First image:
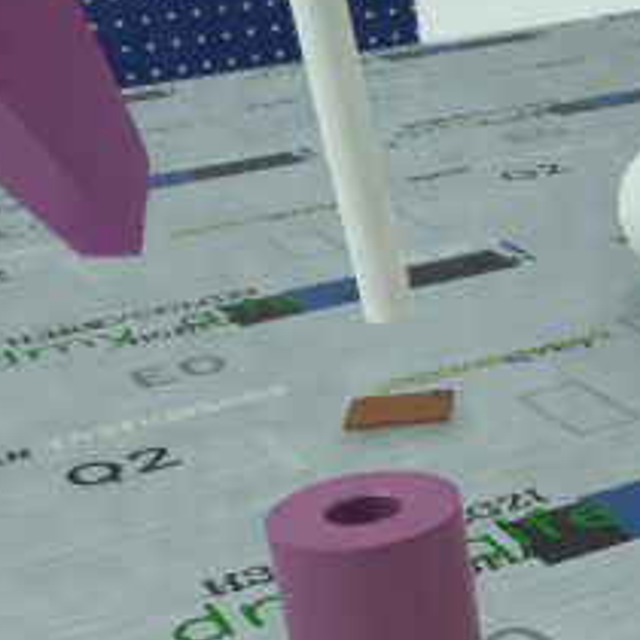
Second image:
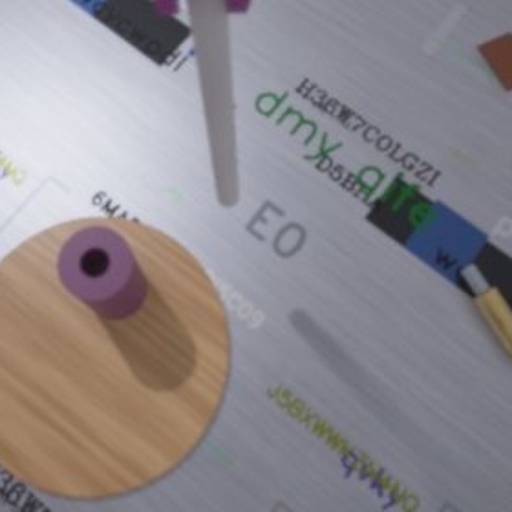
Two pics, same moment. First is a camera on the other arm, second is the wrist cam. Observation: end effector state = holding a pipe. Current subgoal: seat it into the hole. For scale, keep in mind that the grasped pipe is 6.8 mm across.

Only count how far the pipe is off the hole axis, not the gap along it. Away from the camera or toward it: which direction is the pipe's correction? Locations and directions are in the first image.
Toward the camera.

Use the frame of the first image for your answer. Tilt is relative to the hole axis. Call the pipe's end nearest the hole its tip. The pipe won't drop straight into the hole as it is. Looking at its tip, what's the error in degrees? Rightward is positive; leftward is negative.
+4°

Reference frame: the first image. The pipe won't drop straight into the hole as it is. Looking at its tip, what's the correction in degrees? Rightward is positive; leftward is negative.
-4°

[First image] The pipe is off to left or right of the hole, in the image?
Right

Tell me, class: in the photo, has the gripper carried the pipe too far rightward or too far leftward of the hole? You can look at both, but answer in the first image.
It has carried it too far rightward.

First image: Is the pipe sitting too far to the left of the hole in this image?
No
